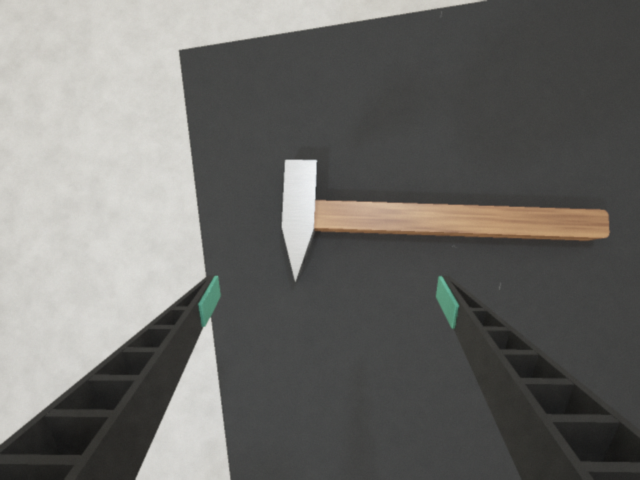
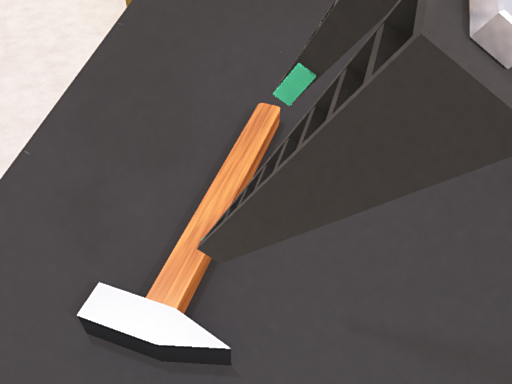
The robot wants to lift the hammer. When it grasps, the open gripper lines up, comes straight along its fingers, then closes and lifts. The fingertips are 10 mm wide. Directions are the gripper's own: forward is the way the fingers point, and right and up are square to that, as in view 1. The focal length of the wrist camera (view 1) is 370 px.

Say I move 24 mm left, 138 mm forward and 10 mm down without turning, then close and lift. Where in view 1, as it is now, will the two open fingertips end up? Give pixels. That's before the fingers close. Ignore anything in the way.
(238, 207) and (356, 206)

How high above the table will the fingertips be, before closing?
33 mm

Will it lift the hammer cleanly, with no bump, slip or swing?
No.

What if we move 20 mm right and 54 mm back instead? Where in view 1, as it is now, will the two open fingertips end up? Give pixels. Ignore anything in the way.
(238, 378) and (556, 380)

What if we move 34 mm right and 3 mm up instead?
(297, 279) and (518, 280)

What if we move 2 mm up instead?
(219, 281) and (438, 281)

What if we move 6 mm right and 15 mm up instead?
(229, 255) and (455, 255)
